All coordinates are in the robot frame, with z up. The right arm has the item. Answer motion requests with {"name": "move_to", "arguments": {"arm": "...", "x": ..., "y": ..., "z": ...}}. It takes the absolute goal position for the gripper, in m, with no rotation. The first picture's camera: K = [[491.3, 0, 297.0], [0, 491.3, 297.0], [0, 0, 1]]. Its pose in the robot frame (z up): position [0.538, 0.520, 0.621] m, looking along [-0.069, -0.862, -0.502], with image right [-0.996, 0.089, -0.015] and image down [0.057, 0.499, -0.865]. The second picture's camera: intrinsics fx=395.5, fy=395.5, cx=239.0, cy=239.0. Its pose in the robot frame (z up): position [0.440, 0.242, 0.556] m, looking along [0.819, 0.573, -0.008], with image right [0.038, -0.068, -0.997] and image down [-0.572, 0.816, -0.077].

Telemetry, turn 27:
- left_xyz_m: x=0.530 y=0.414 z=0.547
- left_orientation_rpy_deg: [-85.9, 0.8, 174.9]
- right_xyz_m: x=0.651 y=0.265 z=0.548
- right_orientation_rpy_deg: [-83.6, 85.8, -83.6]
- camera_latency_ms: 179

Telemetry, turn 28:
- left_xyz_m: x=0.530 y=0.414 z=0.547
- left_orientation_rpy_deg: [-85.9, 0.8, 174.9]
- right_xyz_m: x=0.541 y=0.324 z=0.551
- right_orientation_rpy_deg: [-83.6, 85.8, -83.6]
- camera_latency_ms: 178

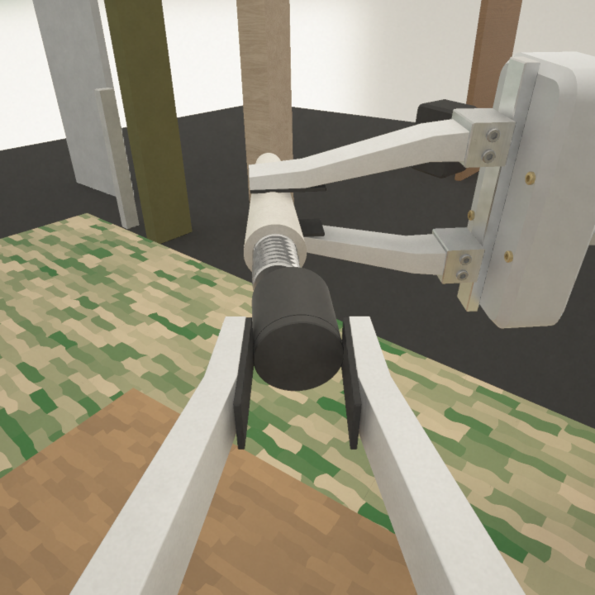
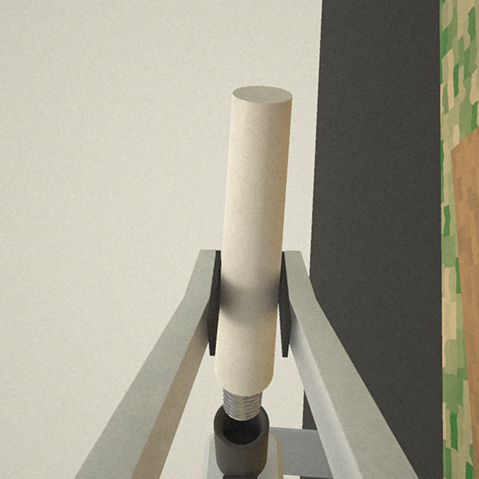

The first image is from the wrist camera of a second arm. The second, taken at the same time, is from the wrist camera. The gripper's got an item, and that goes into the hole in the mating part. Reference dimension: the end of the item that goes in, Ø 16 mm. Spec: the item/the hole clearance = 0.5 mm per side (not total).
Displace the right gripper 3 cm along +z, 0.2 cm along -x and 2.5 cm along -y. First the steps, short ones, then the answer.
Now at x=0.541 y=0.324 z=0.551
Move by x=-0.002 y=-0.025 z=0.030
x: 0.541 - 0.002 = 0.539
y: 0.324 - 0.025 = 0.299
z: 0.551 + 0.030 = 0.581
So: {"name": "move_to", "arguments": {"arm": "right", "x": 0.539, "y": 0.299, "z": 0.581}}

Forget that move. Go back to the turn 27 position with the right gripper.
{"name": "move_to", "arguments": {"arm": "right", "x": 0.651, "y": 0.265, "z": 0.548}}

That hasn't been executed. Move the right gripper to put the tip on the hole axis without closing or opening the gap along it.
{"name": "move_to", "arguments": {"arm": "right", "x": 0.538, "y": 0.324, "z": 0.551}}
